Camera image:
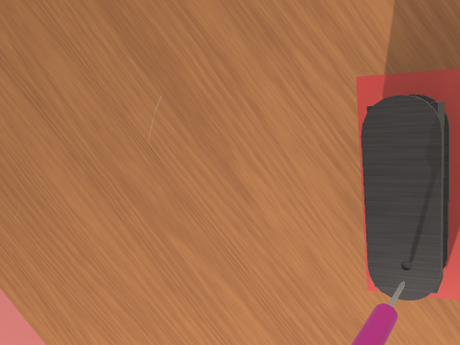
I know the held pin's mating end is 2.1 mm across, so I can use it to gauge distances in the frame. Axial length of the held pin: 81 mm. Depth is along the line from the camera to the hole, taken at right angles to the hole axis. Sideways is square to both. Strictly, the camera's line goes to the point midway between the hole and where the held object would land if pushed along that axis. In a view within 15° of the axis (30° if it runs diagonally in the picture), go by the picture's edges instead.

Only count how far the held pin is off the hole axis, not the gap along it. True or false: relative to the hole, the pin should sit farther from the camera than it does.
False
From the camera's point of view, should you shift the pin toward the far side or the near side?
The near side
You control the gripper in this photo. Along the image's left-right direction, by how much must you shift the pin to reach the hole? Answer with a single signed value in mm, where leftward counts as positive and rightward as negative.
+3 mm
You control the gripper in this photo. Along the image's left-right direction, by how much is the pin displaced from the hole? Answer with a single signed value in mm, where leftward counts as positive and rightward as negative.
-3 mm
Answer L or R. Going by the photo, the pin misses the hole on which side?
R
